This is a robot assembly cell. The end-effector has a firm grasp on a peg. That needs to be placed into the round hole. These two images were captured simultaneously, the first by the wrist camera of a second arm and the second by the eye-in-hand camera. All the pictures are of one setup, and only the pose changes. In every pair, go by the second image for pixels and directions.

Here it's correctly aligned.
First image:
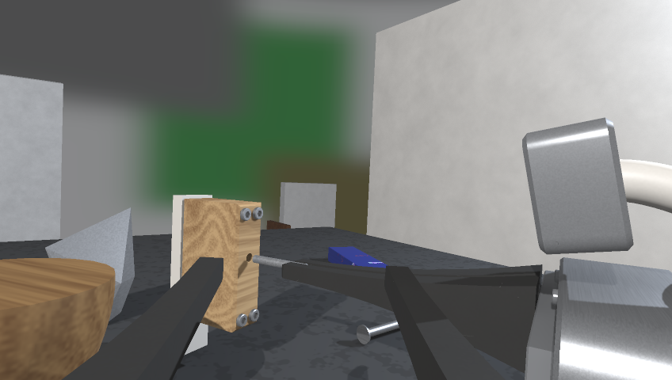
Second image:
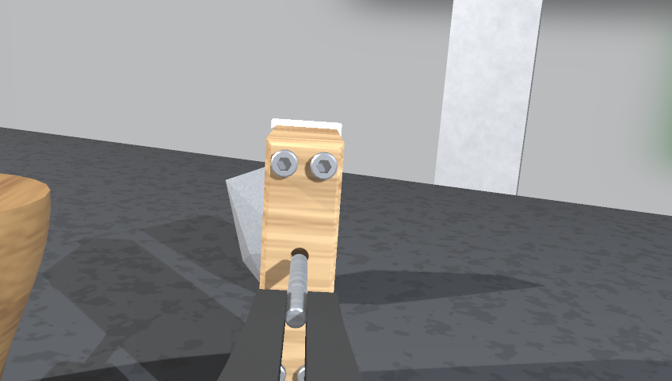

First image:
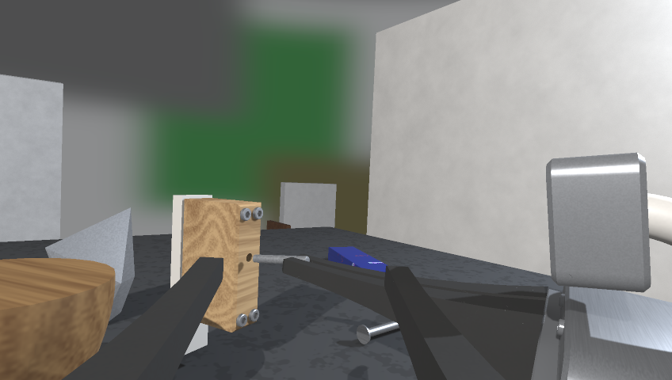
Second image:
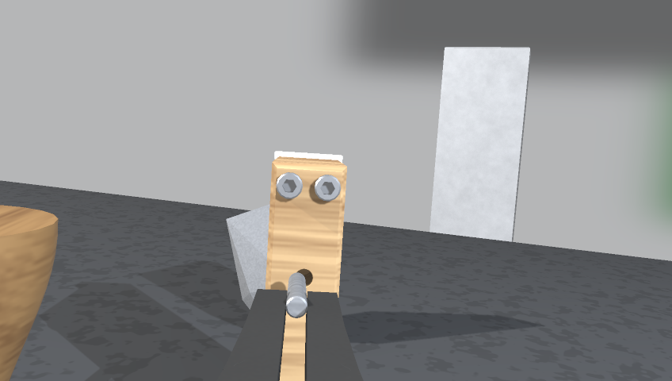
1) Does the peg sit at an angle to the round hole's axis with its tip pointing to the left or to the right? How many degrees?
Left, 1 deg
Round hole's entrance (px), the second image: (303, 278)
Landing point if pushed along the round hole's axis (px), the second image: (297, 275)

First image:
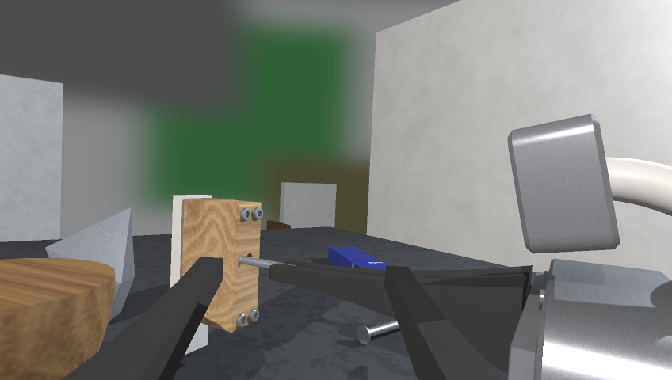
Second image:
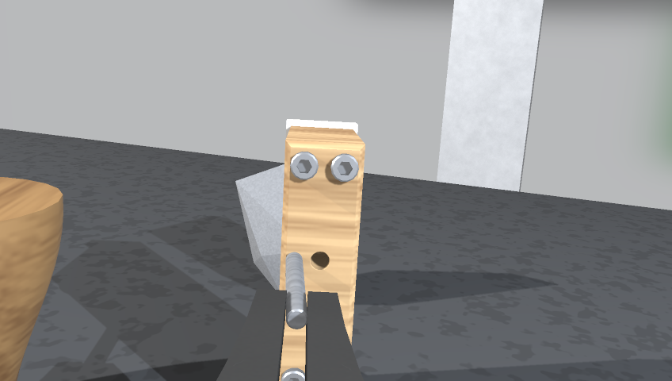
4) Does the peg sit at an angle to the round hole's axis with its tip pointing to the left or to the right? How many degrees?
Left, 3 deg
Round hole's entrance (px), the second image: (319, 261)
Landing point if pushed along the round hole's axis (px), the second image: (294, 259)

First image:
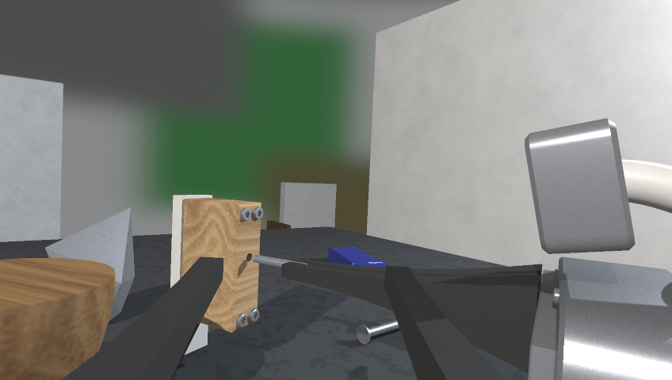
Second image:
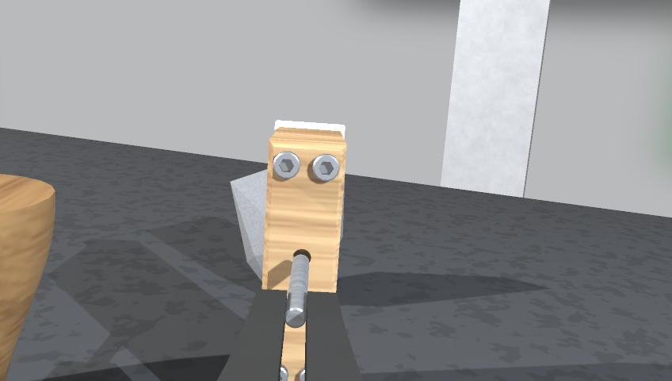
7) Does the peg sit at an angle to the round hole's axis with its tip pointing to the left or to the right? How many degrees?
0 deg
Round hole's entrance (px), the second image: (301, 258)
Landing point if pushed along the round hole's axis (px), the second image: (301, 257)

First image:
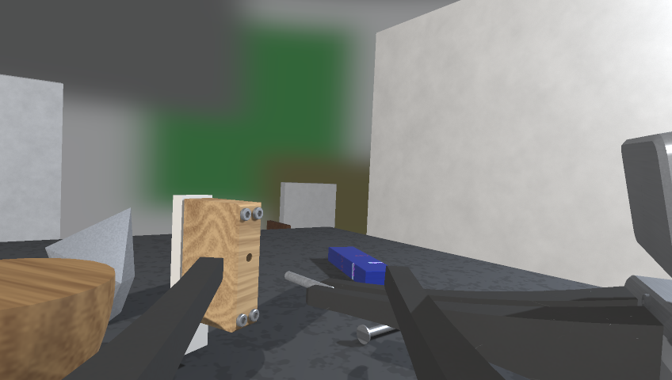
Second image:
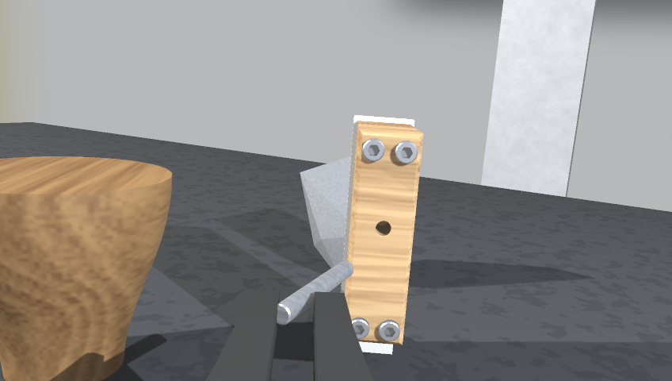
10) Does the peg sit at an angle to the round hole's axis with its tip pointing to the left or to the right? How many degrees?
Right, 21 deg
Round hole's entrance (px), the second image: (383, 228)
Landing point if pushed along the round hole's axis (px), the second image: (347, 232)
